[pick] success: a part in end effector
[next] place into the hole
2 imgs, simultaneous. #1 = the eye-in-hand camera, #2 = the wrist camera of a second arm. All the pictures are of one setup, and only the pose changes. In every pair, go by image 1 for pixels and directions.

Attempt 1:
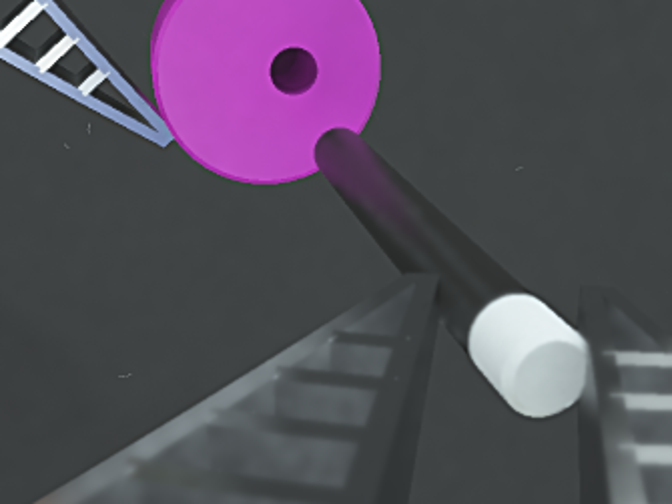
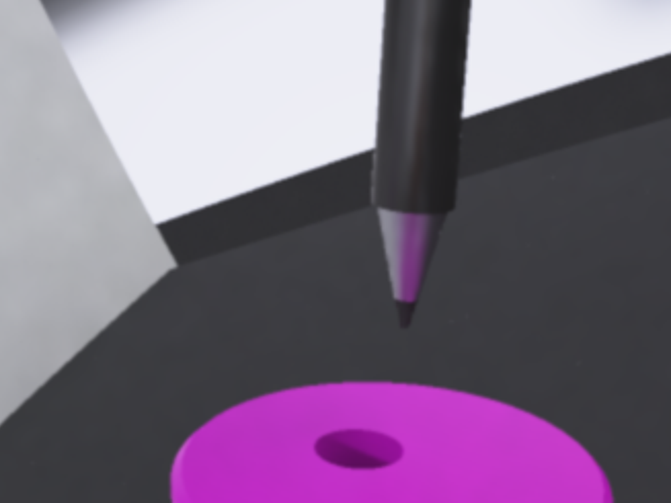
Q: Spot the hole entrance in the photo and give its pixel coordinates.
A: (293, 71)

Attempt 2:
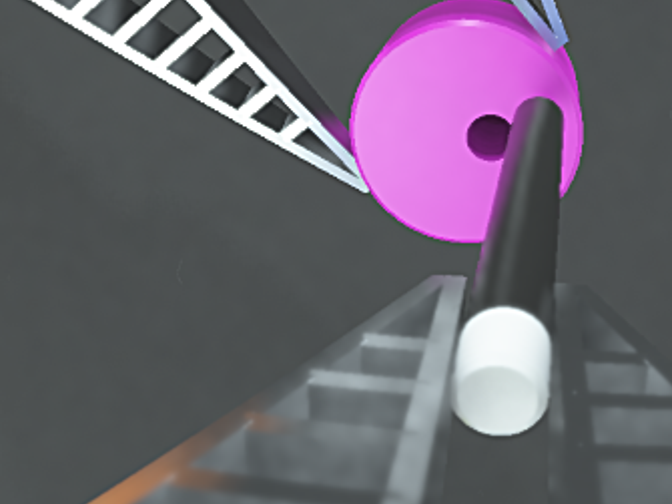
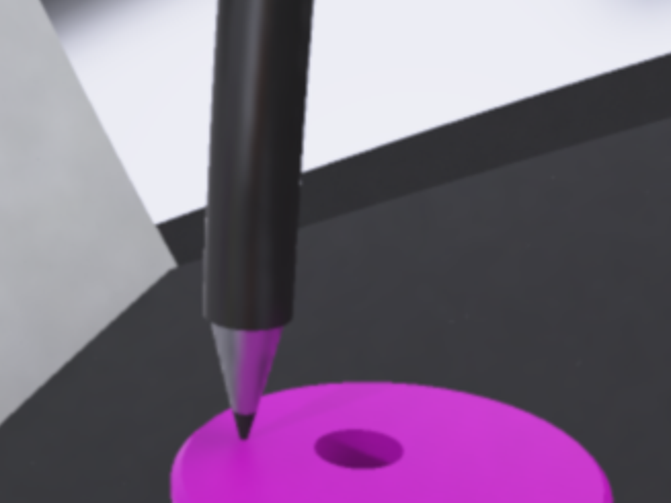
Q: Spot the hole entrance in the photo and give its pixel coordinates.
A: (490, 138)
